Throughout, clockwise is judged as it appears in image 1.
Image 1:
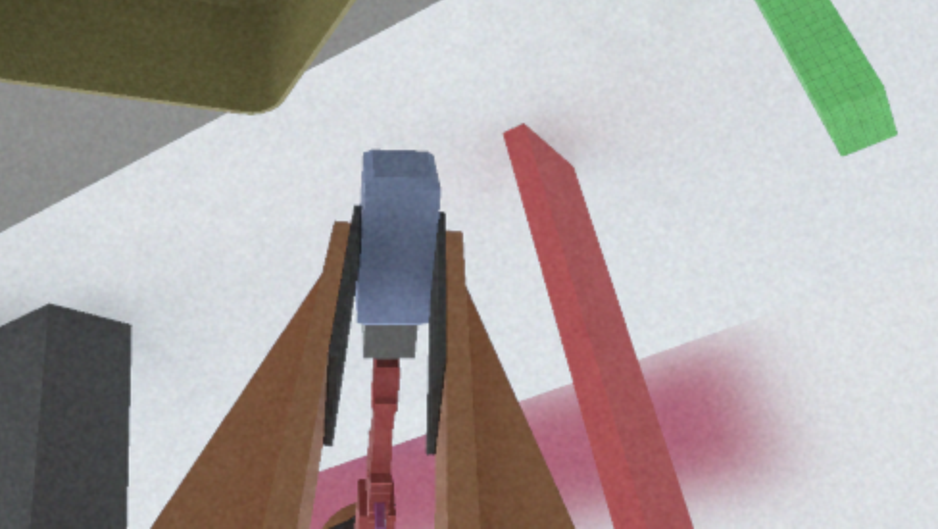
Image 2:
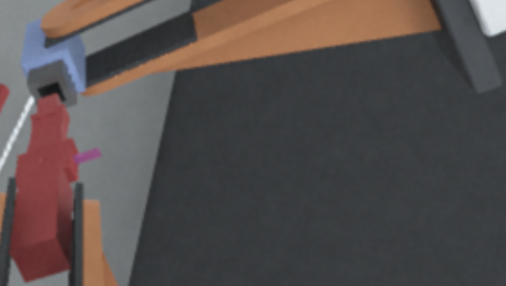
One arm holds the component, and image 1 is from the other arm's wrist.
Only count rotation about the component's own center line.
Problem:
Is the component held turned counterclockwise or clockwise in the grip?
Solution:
Clockwise

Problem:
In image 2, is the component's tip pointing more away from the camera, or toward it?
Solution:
Away
